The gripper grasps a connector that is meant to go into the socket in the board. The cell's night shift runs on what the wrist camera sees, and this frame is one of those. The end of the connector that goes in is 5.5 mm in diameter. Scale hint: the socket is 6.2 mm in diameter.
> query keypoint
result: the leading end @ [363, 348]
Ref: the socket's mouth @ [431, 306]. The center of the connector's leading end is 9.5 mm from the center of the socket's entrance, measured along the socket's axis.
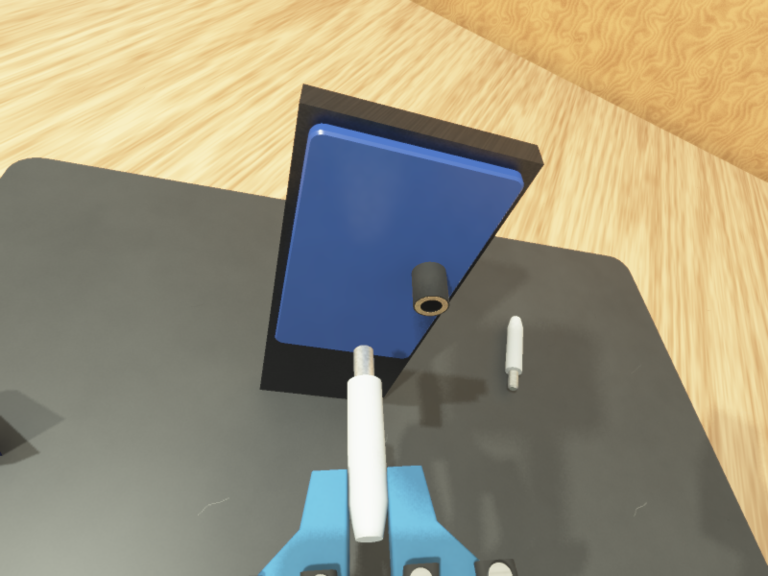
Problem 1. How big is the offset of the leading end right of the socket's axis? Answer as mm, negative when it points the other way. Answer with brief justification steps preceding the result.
Leading end at [363, 348], socket at [431, 306]
Gap along the axis ≈ 9.5 mm
Pushed straight in, it lands at [364, 320]
Its miss has a component of 67.2 px left
Scale that way ≈ 3.47 px/mm
Offset = 67.2 / 3.47 = 19.4 mm
=> -19.4
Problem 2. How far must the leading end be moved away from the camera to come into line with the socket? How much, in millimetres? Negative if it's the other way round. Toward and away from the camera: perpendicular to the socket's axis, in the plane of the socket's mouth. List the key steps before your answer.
Leading end at [363, 348], socket at [431, 306]
Gap along the axis ≈ 9.5 mm
Pushed straight in, it lands at [364, 320]
Its miss has a component of 12.8 px away from the camera
Scale that way ≈ 1.93 px/mm
Offset = 12.8 / 1.93 = 6.6 mm
=> -6.6
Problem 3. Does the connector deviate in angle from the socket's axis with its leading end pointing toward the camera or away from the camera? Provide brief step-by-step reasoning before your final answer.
Leading end at [363, 348]
30 mm back along its center line: [366, 454]
If it were straight, that would be at [360, 457]
The difference has a component of 2.5 px toward the camera
At about 1.28 px/mm, that's 2.5 / 1.28 = 2.0 mm
Its back end leans asin(2.0 / 30) = 4° that way, so its leading end points away from the camera
=> away
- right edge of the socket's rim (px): [442, 305]
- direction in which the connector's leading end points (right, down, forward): [-0.06, -0.76, 0.65]
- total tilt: 5°
